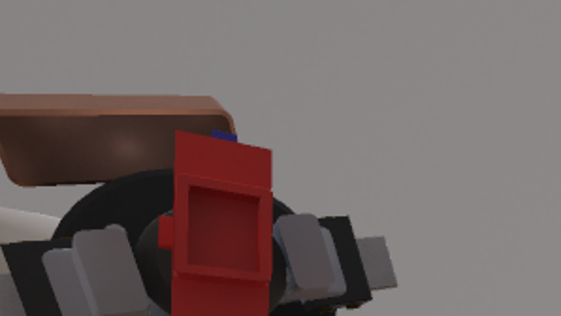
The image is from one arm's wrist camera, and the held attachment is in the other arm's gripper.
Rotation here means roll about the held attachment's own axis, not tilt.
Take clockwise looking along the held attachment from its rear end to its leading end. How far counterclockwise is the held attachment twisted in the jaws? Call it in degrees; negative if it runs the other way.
16

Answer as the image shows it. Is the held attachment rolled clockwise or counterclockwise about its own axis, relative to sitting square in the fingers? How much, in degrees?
Clockwise, 16 degrees

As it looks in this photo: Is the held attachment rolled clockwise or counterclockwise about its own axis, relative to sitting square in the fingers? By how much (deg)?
Clockwise, 16 degrees
